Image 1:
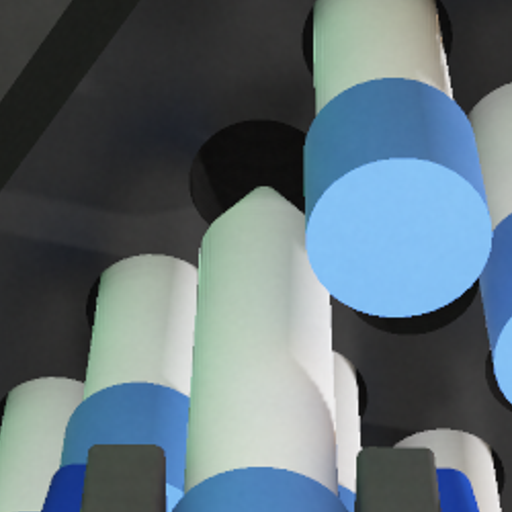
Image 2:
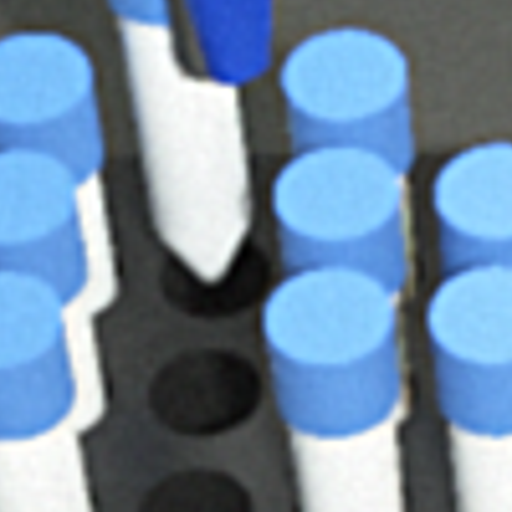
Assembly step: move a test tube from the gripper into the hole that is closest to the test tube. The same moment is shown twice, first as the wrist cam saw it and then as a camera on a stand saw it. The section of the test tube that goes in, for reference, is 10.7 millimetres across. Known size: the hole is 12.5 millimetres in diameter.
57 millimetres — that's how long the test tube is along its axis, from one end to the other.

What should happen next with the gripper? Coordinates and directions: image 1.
It's lined up and straight, so slide it straight in.
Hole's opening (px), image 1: (260, 183)
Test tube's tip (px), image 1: (264, 199)
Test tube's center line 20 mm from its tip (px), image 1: (262, 328)
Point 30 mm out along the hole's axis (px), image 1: (257, 382)
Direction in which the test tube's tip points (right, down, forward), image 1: [0.03, -0.55, 0.83]
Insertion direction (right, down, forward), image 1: [0.03, -0.55, 0.84]
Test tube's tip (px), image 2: (210, 270)
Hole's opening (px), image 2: (215, 276)
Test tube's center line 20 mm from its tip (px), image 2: (192, 148)
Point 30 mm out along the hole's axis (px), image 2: (188, 90)
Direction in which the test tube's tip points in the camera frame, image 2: [0.02, 0.62, 0.78]
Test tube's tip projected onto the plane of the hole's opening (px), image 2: (212, 280)
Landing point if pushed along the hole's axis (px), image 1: (264, 189)

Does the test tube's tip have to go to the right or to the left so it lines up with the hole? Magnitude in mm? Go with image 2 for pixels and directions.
Right, 0.4 mm
